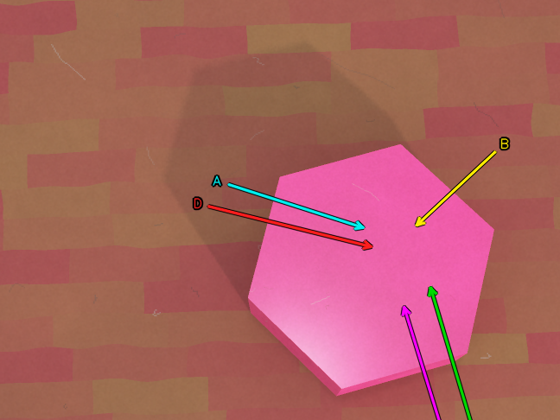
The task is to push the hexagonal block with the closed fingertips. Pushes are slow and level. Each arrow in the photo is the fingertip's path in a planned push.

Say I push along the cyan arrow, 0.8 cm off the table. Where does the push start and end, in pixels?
From (228, 184) to (362, 227)

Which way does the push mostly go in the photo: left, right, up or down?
right

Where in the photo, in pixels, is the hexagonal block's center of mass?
(367, 272)

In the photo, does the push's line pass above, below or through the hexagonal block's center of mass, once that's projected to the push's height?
Above it

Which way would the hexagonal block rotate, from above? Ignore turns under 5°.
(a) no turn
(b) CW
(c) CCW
b
